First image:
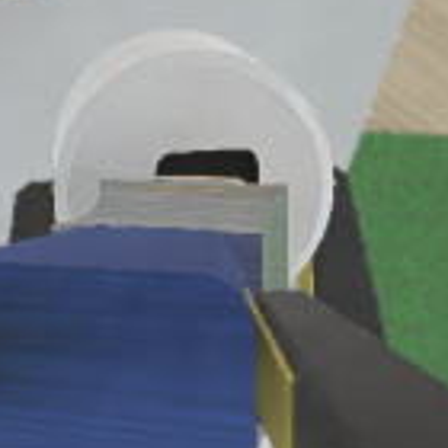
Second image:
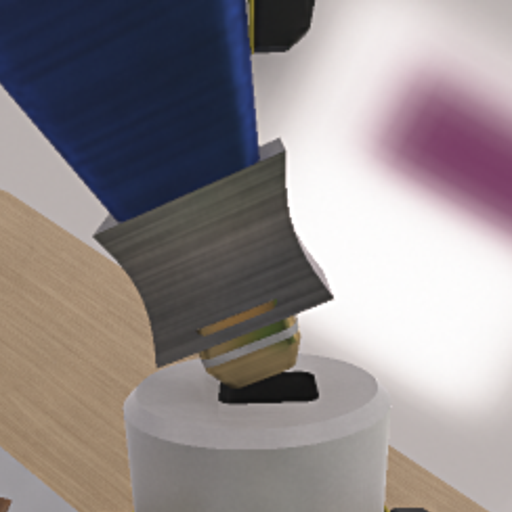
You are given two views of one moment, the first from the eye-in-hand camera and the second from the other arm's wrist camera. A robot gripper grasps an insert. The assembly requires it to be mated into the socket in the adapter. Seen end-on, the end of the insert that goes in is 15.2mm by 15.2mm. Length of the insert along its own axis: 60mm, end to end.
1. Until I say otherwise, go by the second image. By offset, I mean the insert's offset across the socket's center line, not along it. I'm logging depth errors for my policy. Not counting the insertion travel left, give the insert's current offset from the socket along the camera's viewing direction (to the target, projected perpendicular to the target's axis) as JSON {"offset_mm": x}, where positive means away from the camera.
{"offset_mm": -1.4}

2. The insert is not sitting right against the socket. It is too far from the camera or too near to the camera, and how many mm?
Too near to the camera, by 1.4 mm.

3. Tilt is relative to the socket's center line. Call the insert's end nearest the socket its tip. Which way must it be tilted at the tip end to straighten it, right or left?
left

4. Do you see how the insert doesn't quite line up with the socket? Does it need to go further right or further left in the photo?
It needs to go further right.

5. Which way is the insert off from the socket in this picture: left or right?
left

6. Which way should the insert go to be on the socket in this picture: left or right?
right

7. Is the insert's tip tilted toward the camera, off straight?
No.

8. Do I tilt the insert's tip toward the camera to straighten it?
Yes.
